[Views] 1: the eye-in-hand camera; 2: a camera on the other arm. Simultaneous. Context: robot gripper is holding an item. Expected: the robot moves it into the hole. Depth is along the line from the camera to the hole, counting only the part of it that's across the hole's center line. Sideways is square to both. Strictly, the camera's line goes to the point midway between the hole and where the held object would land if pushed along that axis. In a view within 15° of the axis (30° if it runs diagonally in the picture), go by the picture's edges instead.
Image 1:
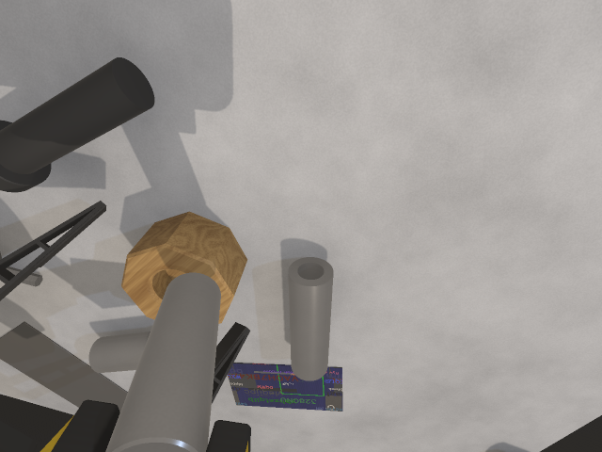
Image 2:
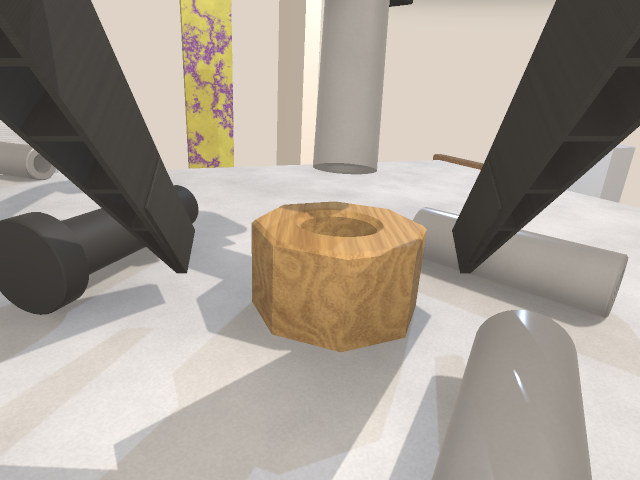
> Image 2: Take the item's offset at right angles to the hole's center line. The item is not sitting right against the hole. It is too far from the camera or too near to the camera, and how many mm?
Too far from the camera, by 20.8 mm.

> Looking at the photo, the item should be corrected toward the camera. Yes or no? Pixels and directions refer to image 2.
Yes

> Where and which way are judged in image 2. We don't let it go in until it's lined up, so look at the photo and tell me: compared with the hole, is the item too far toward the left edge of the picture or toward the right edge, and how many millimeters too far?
Toward the right edge, 0.7 mm

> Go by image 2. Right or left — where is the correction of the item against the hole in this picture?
Left

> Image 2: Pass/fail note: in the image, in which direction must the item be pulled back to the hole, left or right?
Left

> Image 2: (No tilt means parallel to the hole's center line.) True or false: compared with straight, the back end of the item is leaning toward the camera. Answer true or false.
false
